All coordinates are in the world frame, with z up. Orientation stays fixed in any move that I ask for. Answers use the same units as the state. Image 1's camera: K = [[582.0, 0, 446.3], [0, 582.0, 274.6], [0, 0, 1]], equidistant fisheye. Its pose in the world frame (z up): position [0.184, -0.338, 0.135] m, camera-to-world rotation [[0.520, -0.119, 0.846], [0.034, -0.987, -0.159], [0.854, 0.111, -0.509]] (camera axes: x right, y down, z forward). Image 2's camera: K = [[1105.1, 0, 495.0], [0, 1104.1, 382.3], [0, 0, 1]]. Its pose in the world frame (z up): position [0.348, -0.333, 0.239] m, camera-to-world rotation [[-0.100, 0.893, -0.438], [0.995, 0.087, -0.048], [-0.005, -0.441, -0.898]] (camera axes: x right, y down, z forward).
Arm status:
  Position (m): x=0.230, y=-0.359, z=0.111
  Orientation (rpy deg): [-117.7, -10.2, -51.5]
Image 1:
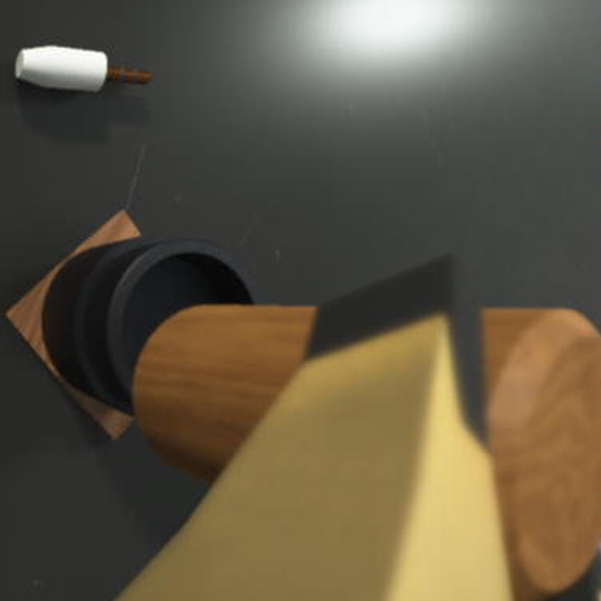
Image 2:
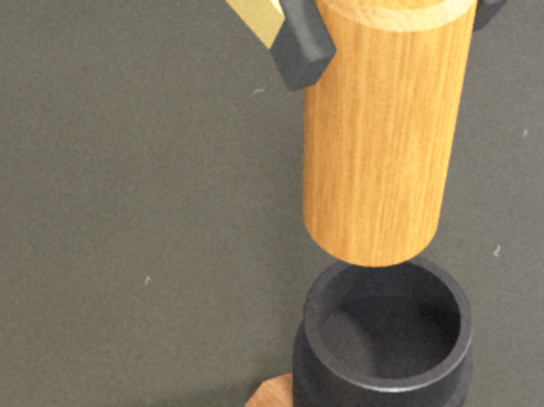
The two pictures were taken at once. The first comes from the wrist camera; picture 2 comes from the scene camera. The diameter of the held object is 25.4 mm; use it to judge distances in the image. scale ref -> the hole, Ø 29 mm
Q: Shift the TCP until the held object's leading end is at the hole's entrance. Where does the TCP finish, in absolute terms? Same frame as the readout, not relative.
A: x=0.241, y=-0.355, z=0.093
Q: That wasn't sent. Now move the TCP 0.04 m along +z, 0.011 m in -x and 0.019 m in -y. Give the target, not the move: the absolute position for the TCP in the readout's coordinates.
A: x=0.219, y=-0.378, z=0.151
